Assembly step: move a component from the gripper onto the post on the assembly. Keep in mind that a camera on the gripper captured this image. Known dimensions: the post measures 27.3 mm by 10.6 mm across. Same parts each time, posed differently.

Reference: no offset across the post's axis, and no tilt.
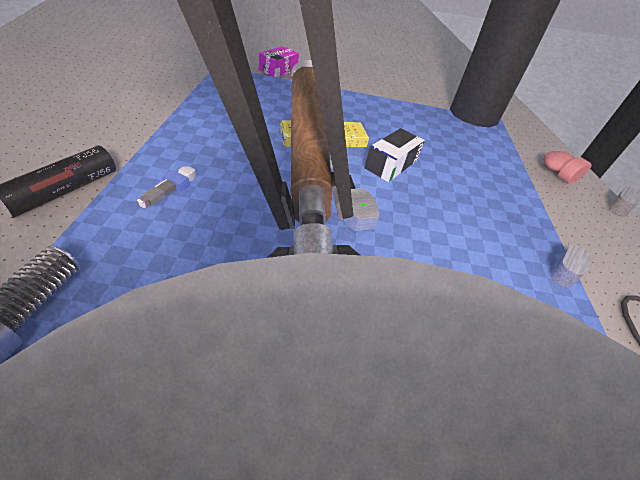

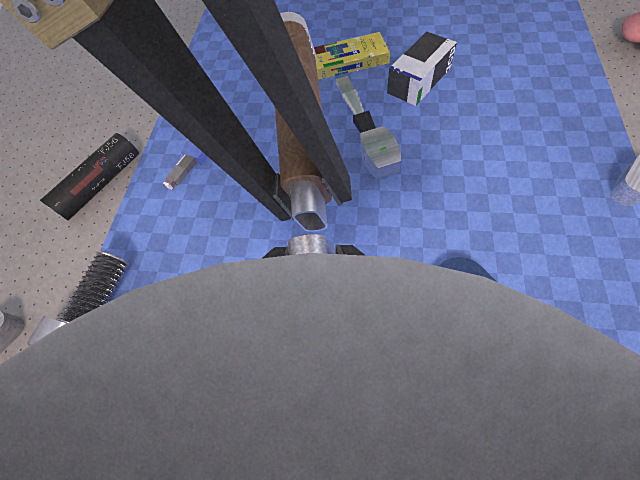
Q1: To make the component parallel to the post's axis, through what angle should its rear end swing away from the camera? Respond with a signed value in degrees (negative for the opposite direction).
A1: 0

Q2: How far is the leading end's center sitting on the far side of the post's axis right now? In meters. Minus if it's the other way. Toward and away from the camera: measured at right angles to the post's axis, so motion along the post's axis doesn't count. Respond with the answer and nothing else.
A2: -0.0009

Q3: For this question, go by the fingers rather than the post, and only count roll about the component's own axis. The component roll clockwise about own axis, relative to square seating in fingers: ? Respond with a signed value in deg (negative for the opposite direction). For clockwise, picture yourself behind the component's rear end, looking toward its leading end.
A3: -13
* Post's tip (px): (310, 222)
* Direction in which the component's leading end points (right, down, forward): [-0.11, -0.96, 0.28]

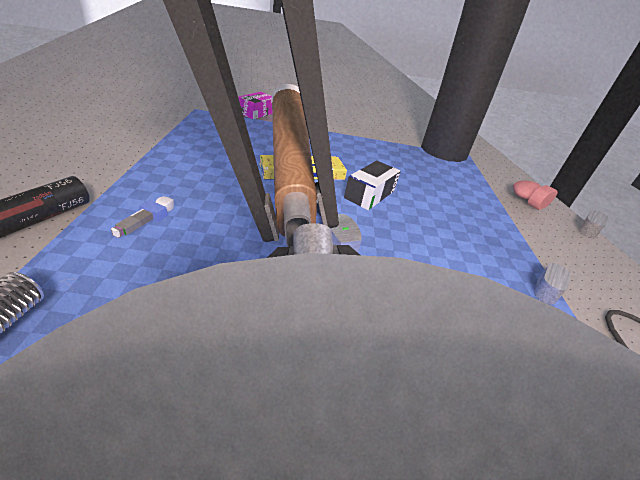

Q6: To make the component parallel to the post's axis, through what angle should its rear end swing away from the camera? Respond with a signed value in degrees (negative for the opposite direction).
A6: -8

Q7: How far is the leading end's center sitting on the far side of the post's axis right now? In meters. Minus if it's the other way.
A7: 0.0024

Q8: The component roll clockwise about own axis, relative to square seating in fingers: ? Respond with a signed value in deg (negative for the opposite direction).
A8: 0
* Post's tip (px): (298, 237)
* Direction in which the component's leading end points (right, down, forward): [-0.04, -0.85, 0.52]
